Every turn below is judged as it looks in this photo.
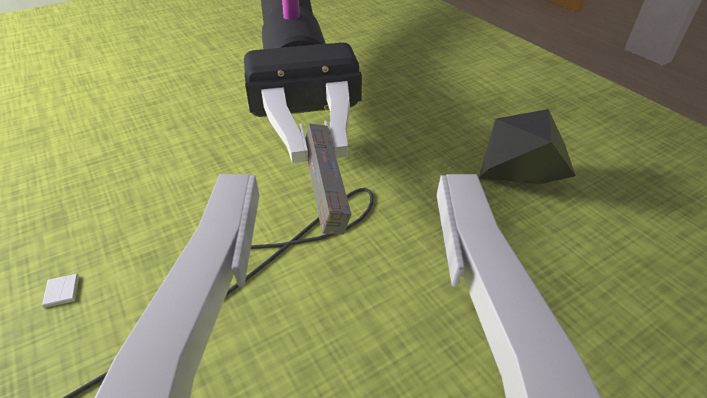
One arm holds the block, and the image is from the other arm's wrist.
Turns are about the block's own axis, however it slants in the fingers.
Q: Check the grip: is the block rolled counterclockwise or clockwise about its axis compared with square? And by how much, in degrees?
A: Clockwise, 16°

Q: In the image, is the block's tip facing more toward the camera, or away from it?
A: Toward

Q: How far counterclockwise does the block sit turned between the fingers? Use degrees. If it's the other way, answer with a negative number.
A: -16
